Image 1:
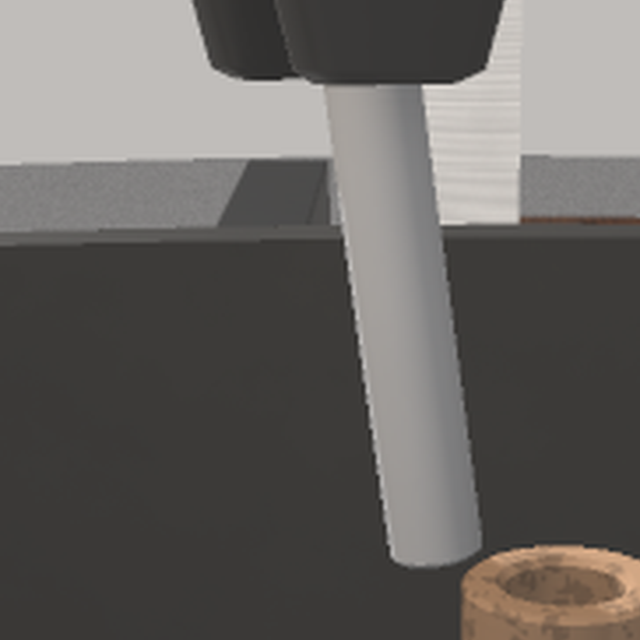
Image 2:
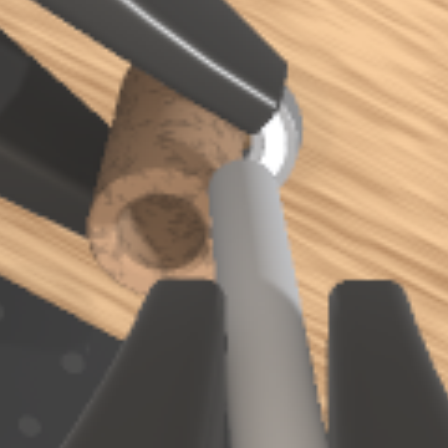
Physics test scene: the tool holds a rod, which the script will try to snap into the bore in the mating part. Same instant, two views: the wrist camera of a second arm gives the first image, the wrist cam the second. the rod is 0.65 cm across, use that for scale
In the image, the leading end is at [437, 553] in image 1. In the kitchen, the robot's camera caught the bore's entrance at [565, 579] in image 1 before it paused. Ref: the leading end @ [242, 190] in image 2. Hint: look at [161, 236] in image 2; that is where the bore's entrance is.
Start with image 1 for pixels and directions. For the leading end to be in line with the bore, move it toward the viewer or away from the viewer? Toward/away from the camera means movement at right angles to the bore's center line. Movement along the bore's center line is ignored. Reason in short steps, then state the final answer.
Image 1: leading end at [437, 553], bore at [565, 579]
Image 2: leading end at [242, 190], bore at [161, 236]
Let g be the gap along the axis, d the offset away from image 1's camera, and s the offset to the right in image 1
s ≈ -8.9 mm
In image 1 it looks 1.6 mm out along the axis: 0.93 g + 0.36 d + 0.02 s = 1.6
In image 2 it looks 6.8 mm across the axis (right is positive): 0.91 d - 0.41 s = 6.8
Solving: g = 0.6 mm, d = 3.5 mm
=> toward
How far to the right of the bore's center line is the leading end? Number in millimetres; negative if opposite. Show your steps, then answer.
Leading end at [437, 553], bore at [565, 579]
Gap along the axis ≈ 0.5 mm
Pushed straight in, it lands at [437, 560]
Its miss has a component of 128.1 px to the left
Scale that way ≈ 14.35 px/mm
Offset = 128.1 / 14.35 = 8.9 mm
=> -8.9
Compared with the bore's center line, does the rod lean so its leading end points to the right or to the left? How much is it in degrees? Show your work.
Leading end at [437, 553]
30 mm back along its center line: [378, 128]
If it were straight, that would be at [438, 124]
The difference has a component of 61.0 px to the left
At about 15.02 px/mm, that's 61.0 / 15.02 = 4.1 mm
Its rear end leans asin(4.1 / 30) = 8° that way, so its leading end points to the right
=> right, 8°
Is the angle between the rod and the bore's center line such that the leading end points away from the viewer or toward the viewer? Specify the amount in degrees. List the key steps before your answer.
If it were straight, the rod would be seen about 70° from end-on
It's seen about 71° from end-on
Its rear end leans 71 - 70 = 1° away from the viewer, so its leading end points toward the viewer
=> toward, 1°
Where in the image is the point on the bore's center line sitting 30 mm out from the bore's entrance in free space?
[576, 138]
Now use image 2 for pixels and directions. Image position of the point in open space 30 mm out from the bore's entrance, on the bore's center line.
[130, 427]
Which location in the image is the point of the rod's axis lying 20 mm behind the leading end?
[256, 285]
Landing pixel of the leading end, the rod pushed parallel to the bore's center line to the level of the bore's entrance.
[243, 187]
